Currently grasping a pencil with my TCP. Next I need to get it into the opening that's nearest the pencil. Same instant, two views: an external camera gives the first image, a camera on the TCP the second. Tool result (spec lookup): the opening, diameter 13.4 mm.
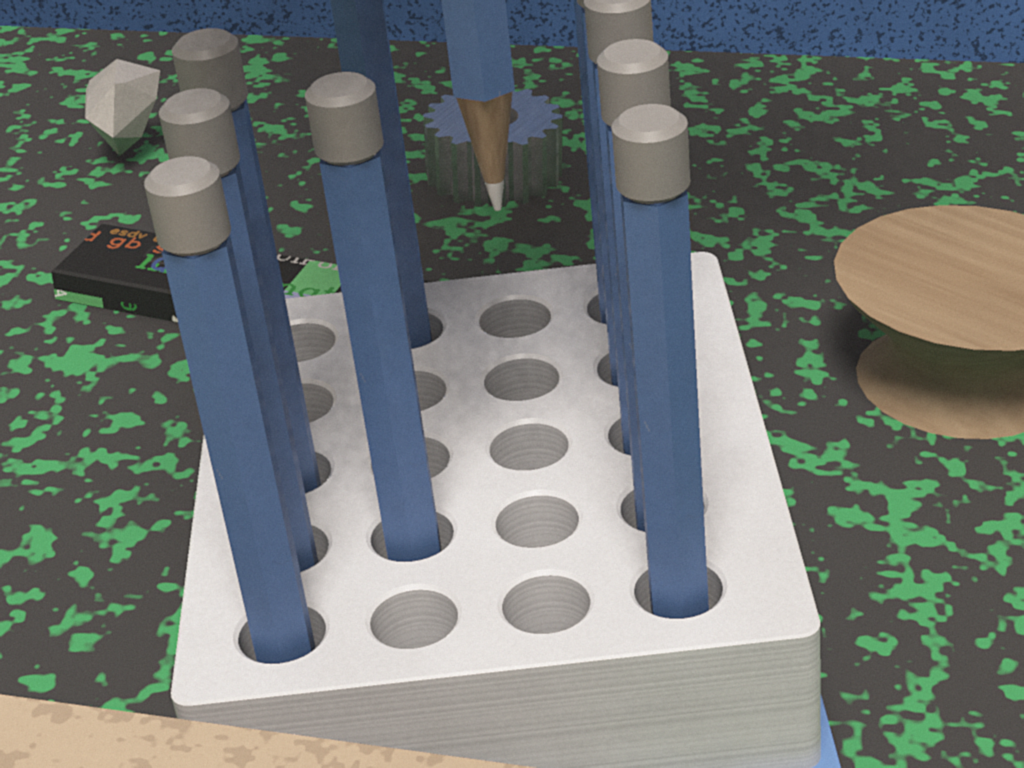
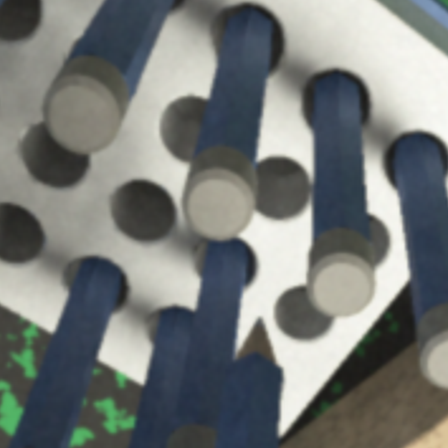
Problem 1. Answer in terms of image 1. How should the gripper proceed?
It's lined up and straight, so push it straight in.
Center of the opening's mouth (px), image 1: (536, 518)
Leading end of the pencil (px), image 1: (497, 208)
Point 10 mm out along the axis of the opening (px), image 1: (531, 468)
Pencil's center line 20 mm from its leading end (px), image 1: (483, 82)
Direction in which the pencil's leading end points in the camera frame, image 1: [0.10, 0.82, 0.57]
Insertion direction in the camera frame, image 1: [0.10, 0.82, 0.57]
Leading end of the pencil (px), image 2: (260, 318)
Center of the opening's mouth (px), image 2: (278, 189)
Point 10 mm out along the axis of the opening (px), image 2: (276, 208)
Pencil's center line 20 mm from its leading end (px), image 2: (254, 381)
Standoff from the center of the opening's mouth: 56.1 mm
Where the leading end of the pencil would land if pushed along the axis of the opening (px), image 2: (272, 188)
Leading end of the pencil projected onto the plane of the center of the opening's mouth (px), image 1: (532, 514)
